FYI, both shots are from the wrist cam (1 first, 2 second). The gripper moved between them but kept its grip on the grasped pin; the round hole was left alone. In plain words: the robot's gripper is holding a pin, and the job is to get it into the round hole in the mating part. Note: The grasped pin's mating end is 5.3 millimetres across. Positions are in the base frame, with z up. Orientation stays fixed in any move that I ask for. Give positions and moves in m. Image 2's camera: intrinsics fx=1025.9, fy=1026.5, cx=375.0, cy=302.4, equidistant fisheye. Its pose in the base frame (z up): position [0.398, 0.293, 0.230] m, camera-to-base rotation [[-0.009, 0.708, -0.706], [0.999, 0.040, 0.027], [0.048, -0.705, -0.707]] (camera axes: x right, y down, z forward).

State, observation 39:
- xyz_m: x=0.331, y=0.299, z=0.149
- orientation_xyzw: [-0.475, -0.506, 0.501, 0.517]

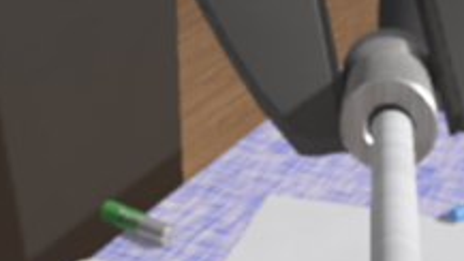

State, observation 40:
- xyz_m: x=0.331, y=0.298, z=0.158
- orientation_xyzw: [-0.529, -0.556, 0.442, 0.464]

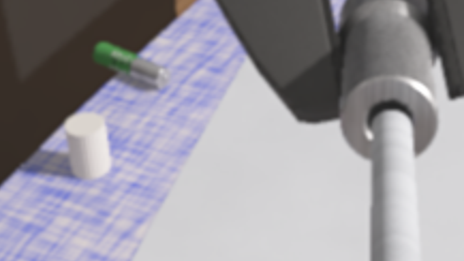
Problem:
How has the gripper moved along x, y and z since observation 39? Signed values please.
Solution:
x=0.000, y=-0.001, z=0.009

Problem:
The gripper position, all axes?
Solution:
x=0.331, y=0.298, z=0.158

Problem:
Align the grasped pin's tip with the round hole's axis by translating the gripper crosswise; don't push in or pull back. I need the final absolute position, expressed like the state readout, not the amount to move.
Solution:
x=0.331, y=0.298, z=0.158

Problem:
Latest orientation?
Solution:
[-0.529, -0.556, 0.442, 0.464]
